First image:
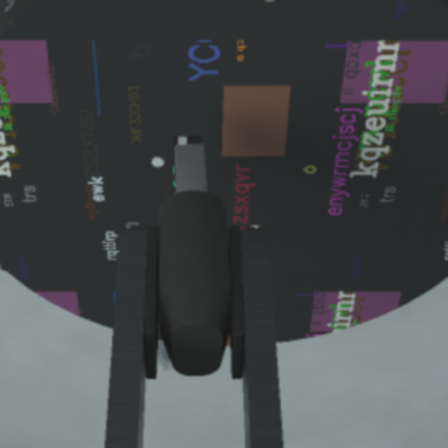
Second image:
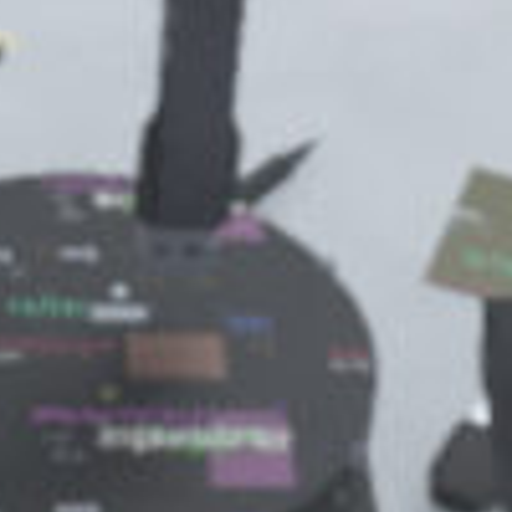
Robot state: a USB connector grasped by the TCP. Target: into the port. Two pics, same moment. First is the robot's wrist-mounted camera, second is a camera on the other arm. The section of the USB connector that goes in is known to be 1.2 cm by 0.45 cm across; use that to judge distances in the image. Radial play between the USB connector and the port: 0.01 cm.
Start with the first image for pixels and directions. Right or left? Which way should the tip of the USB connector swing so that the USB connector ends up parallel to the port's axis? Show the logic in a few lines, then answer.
Tip at [190, 171]
30 mm back along its center line: [195, 327]
If it were straight, that would be at [189, 333]
The difference has a component of 6.5 px right
At about 7.39 px/mm, that's 6.5 / 7.39 = 0.9 mm
Its rear end leans asin(0.9 / 30) = 2° that way, so its tip points left
Answer: Right
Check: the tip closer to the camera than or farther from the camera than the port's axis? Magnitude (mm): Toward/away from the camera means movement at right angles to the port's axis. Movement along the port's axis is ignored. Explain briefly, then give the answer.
The first image: tip at [190, 171], port at [187, 160]
The second image: tip at [173, 267], port at [119, 311]
Let g be the gap along the axis, d the offset away from the first image's camera, and s the offset to the right in the first image
s ≈ 0.4 mm
In the first image it looks 1.6 mm out along the axis: 0.72 g + 0.69 d = 1.6
In the second image it looks 8.5 mm across the axis (right is positive): -1.0 d + 0.06 s = 8.5
Solving: g = 10.3 mm, d = -8.5 mm
Answer: 8.5 mm closer
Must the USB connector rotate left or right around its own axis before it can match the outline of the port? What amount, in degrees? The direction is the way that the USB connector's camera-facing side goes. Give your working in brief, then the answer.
Across its tip, its midline runs from [175, 171] to [204, 170]
Matched to the port, that would run from [175, 171] to [204, 170]
So it's rolled about 0°
Answer: 0°
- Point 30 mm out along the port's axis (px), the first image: [186, 307]
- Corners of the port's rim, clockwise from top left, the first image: [173, 135], [201, 135], [201, 184], [174, 184]
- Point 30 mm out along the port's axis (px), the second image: [129, 170]
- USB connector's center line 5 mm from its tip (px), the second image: [176, 244]
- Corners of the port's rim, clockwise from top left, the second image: [84, 302], [154, 304], [155, 321], [84, 319]
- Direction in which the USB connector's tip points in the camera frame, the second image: [-0.13, 0.80, 0.58]
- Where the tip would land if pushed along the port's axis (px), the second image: [168, 314]
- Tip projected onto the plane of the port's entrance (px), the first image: [190, 125]
